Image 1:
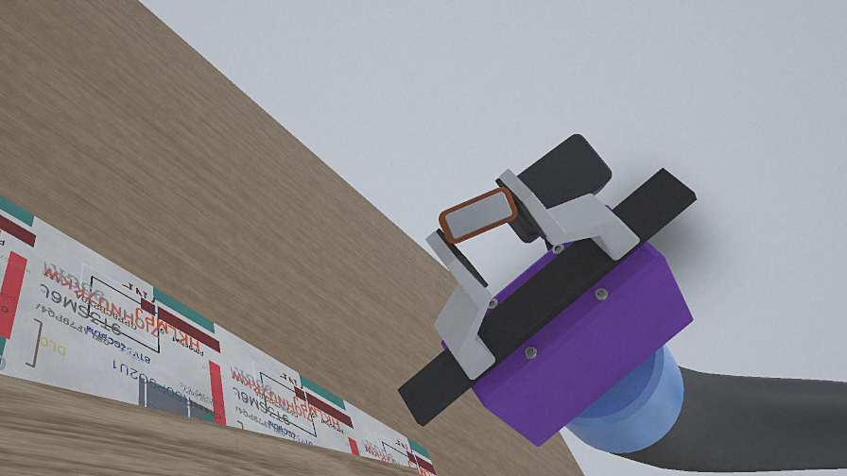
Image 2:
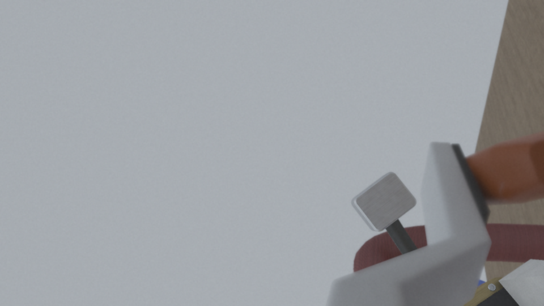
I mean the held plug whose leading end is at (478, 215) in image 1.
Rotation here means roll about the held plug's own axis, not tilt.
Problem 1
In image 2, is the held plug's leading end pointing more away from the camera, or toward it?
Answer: away

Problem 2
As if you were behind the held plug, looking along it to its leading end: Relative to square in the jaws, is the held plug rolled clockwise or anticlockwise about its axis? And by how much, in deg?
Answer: anticlockwise, 17°

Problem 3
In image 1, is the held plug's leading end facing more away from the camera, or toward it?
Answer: toward
